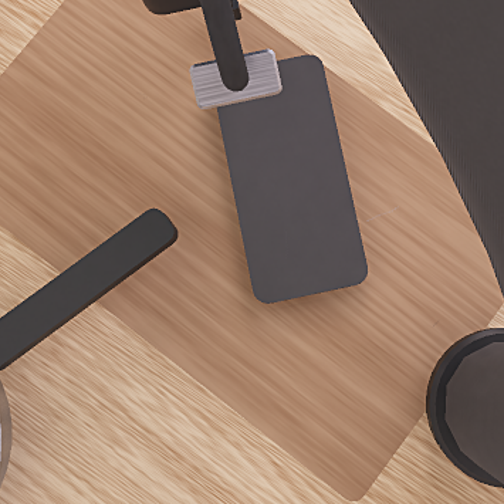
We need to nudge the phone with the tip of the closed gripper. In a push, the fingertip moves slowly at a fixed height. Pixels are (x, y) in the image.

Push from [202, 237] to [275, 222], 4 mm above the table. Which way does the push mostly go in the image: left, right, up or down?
right

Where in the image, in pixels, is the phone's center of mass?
[289, 177]

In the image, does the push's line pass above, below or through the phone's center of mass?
Below it

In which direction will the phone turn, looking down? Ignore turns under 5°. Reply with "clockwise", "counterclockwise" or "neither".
counterclockwise
